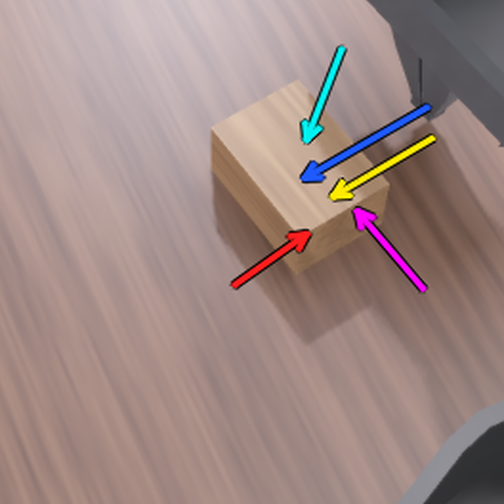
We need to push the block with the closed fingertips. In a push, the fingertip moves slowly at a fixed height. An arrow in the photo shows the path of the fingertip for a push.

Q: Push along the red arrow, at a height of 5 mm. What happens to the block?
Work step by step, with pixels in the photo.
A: The push goes from (234, 284) to (306, 234).
In the photo, it goes mostly right.
The center of mass is at (297, 175). Projected to the push's height, it's at (295, 188).
The push's line passes below the center of mass.
Pushing right, below the center of mass, turns it counterclockwise.
Answer: It slides, and turns counterclockwise by about 15° (seen from above).
